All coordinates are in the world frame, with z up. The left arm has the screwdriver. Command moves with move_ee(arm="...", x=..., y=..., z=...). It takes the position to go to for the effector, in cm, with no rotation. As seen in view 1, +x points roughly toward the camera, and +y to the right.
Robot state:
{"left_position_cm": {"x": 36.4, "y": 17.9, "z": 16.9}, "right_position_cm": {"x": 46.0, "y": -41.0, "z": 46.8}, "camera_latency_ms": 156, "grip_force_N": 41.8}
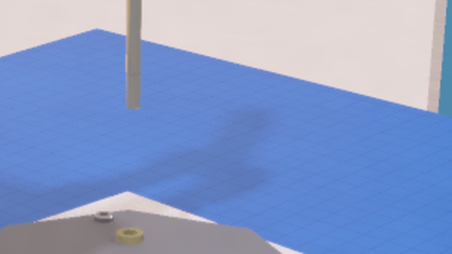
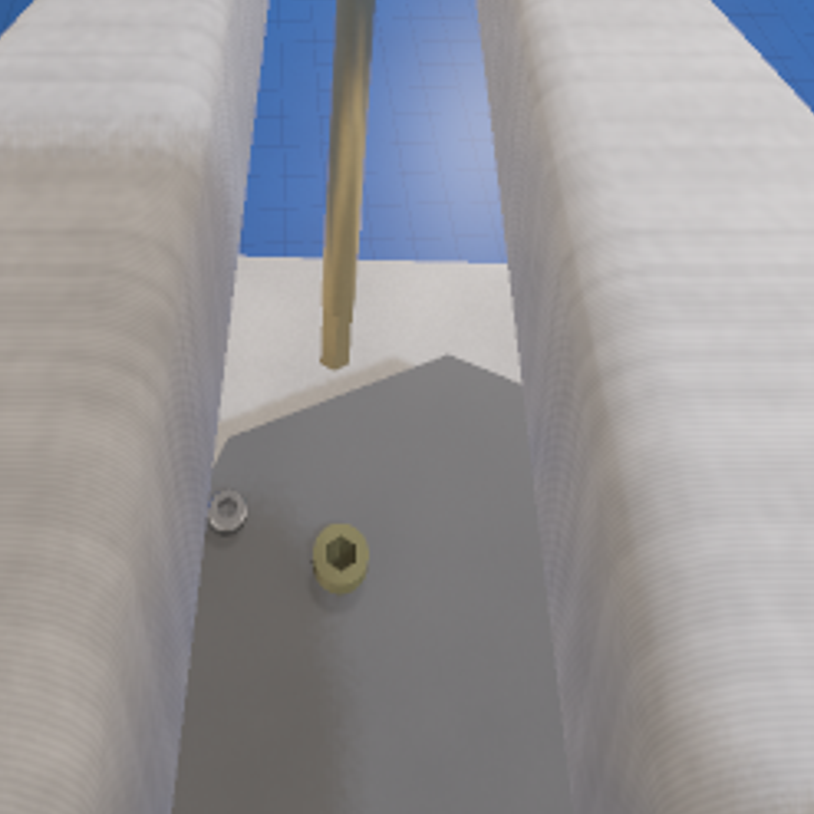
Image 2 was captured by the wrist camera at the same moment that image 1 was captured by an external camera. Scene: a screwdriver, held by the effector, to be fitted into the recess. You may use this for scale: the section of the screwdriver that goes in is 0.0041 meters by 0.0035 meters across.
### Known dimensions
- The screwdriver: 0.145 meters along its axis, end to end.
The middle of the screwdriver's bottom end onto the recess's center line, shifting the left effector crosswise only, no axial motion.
move_ee(arm="left", x=36.8, y=17.8, z=16.9)
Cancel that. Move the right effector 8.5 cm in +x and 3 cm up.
move_ee(arm="right", x=54.5, y=-41.0, z=49.8)
